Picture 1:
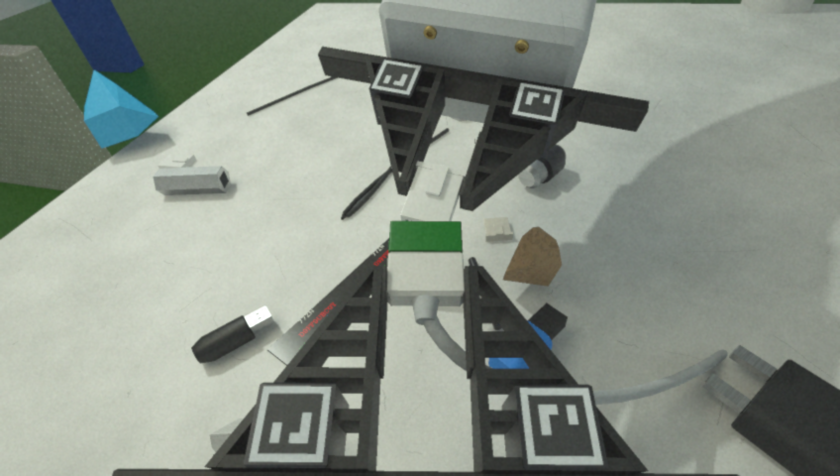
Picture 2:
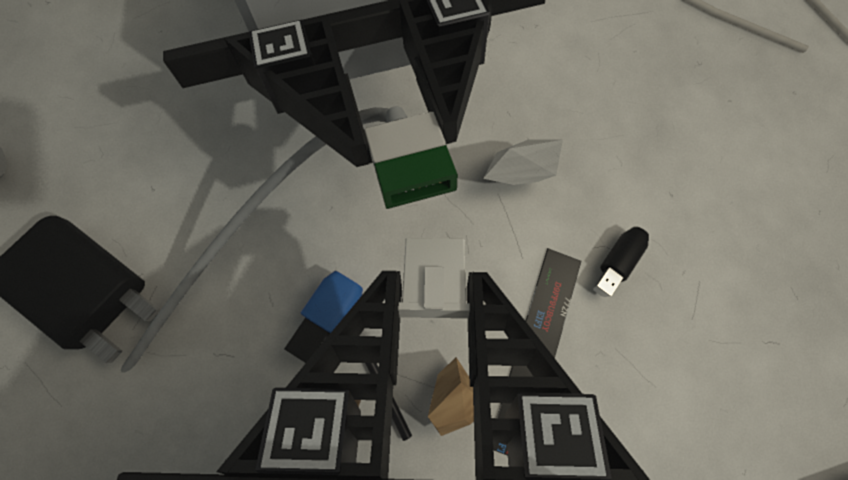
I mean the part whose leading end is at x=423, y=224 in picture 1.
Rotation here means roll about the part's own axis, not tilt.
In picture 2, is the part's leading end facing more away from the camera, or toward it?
away
